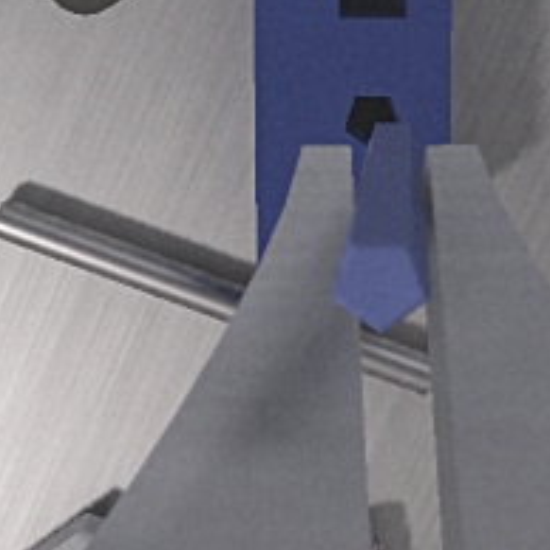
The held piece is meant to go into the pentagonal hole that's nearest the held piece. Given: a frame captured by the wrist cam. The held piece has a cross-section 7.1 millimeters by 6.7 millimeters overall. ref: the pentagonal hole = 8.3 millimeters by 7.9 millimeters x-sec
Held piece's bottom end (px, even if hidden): [392, 146]
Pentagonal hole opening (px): [372, 120]
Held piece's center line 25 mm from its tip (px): [390, 172]
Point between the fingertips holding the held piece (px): [385, 173]
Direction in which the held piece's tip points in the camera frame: [0.13, -0.09, 0.99]
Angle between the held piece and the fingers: 49.8°
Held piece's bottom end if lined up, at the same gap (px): [385, 144]
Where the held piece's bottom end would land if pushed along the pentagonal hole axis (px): [380, 122]
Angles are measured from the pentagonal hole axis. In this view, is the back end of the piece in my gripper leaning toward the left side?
Yes
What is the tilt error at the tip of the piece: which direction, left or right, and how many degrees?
Right, 5.2°
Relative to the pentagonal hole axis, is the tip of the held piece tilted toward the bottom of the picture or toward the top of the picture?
Down
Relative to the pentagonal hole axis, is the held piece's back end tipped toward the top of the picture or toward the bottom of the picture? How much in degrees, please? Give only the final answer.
2.0° up
